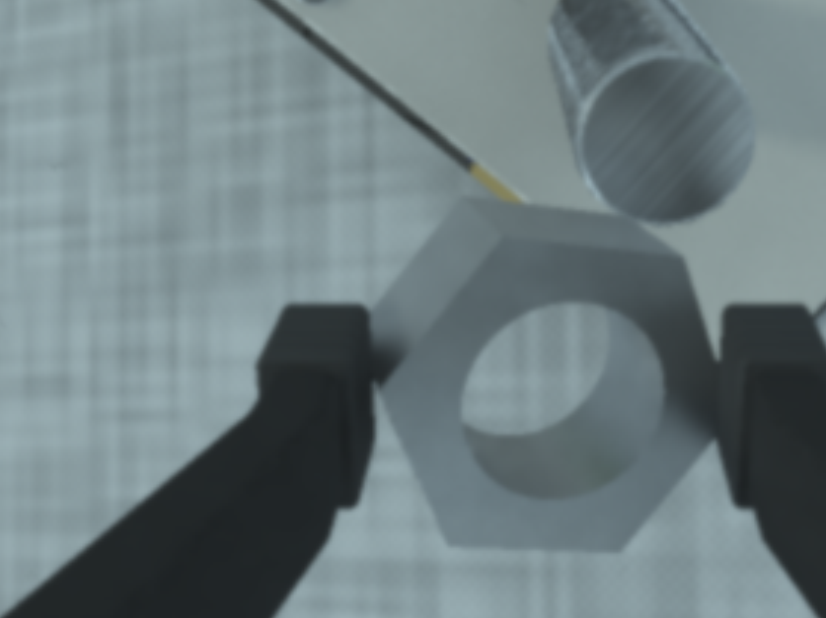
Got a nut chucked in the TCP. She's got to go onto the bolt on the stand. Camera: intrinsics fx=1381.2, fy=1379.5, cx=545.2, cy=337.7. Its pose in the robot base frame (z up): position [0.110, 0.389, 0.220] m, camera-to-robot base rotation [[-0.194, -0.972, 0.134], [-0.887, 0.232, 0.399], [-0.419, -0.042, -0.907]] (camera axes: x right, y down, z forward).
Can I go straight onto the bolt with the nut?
No. Tilt the nut's tail end 14° left, pivoting on its leading end. Move the nut 20.7 mm right and 17.3 mm to the near side. Then push it straight on.

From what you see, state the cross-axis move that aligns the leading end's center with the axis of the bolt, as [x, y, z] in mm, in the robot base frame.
[15.5, -22.1, 1.4]

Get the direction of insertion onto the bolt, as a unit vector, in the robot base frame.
[0.53, 0.32, -0.79]

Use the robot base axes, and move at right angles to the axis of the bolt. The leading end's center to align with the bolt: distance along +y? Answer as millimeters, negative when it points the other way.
-22.1
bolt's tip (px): (666,141)
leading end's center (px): (519,347)
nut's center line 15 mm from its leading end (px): (558,396)
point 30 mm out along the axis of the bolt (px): (713,237)
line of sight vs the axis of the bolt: 18°
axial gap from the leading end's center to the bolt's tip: 4.0 mm
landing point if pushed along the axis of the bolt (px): (517,332)
